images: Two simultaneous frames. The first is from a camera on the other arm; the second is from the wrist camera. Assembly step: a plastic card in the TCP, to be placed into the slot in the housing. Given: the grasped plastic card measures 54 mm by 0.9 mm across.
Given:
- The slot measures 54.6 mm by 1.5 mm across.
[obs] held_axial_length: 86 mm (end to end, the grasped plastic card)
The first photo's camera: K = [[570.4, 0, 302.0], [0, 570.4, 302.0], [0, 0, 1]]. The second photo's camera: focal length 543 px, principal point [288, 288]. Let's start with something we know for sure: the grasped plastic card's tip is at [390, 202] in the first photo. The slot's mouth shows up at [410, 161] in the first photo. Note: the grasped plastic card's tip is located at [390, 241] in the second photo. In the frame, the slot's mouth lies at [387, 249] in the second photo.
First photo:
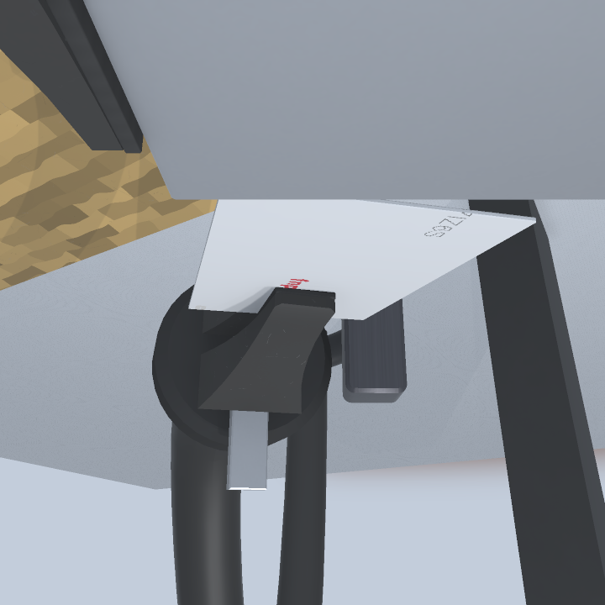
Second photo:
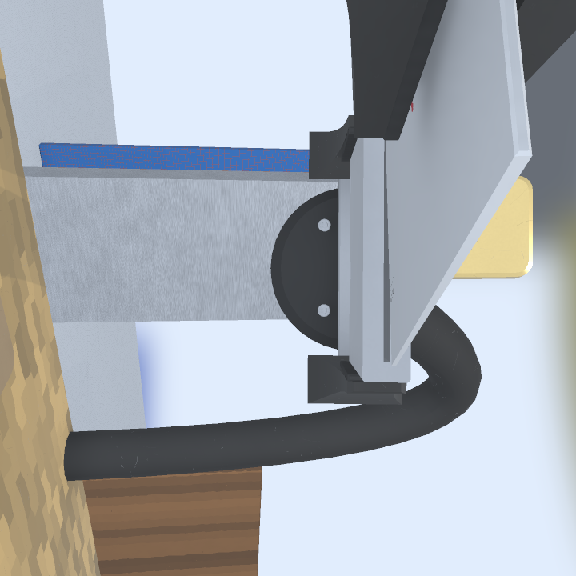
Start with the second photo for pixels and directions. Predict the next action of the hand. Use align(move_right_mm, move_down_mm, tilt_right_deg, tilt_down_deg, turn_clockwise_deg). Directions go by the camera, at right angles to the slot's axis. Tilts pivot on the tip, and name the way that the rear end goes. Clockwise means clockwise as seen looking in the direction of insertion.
align(1.4, 0.5, 4, 14, 0)

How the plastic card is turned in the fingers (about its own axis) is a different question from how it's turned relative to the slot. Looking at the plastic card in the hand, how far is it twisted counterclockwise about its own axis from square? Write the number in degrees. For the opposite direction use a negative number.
-1.1

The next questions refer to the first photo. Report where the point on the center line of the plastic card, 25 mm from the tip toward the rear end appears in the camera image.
[342, 250]

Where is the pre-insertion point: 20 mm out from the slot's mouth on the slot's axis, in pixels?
[389, 225]

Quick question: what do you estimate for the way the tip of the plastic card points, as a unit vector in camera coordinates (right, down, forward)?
[0.25, -0.23, -0.94]

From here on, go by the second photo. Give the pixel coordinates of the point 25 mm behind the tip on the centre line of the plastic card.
[401, 190]

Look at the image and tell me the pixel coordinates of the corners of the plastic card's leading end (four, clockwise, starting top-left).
[385, 136], [389, 136], [395, 358], [391, 358]

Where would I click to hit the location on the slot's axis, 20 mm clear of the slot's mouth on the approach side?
[401, 240]

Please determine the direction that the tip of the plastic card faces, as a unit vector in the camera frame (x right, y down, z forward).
[0.11, 0.27, 0.96]

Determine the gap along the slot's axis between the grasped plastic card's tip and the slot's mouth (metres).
0.0143

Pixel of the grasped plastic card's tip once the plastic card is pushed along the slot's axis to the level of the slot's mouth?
[381, 247]

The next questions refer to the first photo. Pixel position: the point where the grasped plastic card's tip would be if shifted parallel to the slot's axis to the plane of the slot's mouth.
[406, 152]

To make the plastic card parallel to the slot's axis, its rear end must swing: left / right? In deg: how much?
15.1° right

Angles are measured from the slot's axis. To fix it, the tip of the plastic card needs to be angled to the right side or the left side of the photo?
It needs to be angled to the left side.
